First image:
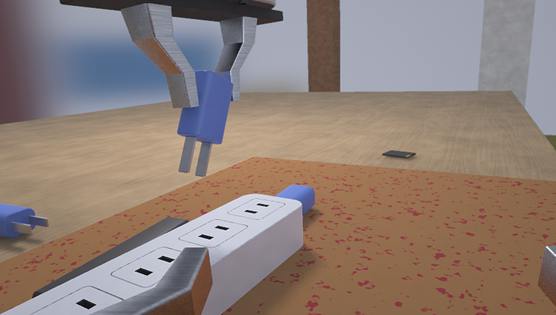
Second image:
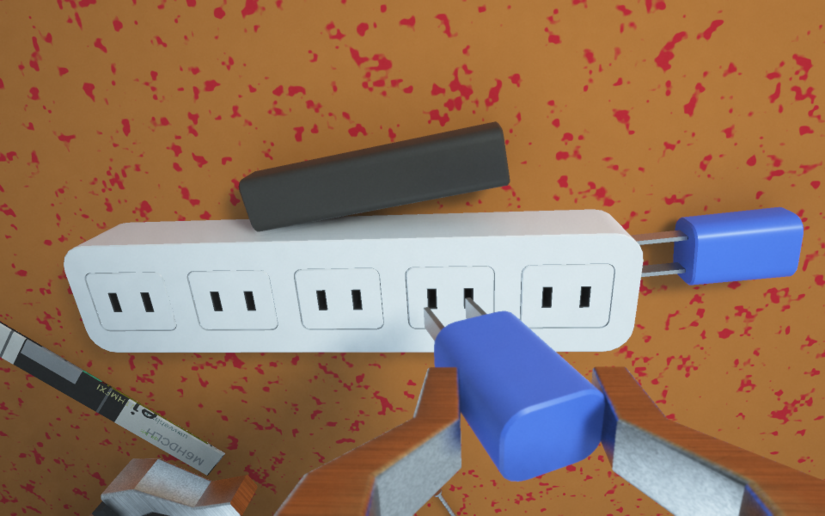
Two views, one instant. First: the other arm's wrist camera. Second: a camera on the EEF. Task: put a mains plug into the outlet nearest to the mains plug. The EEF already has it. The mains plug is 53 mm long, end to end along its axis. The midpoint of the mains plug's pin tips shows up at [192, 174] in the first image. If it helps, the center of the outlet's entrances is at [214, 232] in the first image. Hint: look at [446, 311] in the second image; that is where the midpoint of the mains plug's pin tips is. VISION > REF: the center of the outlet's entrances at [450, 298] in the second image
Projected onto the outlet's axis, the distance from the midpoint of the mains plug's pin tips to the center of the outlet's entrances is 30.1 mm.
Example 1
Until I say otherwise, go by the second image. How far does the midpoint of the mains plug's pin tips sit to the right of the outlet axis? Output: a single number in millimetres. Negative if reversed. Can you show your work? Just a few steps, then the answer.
Tip at [446, 311], outlet at [450, 298]
Gap along the axis ≈ 30.1 mm
Pushed straight in, it lands at [448, 268]
Its miss has a component of 2.8 px left
Scale that way ≈ 2.91 px/mm
Offset = 2.8 / 2.91 = 1.0 mm
Answer: -1.0

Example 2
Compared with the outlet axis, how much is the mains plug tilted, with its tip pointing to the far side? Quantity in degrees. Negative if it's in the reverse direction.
+1

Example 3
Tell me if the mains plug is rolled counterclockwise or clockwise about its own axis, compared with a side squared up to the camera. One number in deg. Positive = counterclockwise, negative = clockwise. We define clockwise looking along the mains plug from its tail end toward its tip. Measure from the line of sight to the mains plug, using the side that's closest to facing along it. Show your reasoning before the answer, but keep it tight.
Across its tip, its midline runs from [423, 317] to [469, 306]
Square to the camera, that would run from [427, 328] to [465, 295]
So it's rolled about 33° clockwise
Answer: -33

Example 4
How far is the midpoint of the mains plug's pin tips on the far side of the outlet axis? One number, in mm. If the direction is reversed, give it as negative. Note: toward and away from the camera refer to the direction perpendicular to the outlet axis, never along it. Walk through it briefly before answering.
The second image: tip at [446, 311], outlet at [450, 298]
The first image: tip at [192, 174], outlet at [214, 232]
Let g be the gap along the axis, d the offset away from the second image's camera, and s the offset to the right in the second image
s ≈ -1.0 mm
In the second image it looks 3.7 mm out along the axis: 0.46 g + 0.89 d + 0.01 s = 3.7
In the first image it looks 30.6 mm out along the axis: 0.92 g - 0.28 d + 0.28 s = 30.6
Solving: g = 30.1 mm, d = -11.4 mm
Answer: -11.4

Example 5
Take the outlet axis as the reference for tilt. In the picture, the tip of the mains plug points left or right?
left

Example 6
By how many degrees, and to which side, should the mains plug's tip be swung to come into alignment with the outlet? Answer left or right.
24 degrees, right

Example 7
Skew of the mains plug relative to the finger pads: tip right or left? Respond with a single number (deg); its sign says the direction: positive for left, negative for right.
+24
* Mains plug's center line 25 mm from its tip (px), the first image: [201, 128]
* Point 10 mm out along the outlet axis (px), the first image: [212, 214]
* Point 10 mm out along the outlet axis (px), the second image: [450, 312]
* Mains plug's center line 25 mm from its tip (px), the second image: [487, 359]
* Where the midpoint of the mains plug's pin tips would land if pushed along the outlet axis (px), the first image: [197, 228]
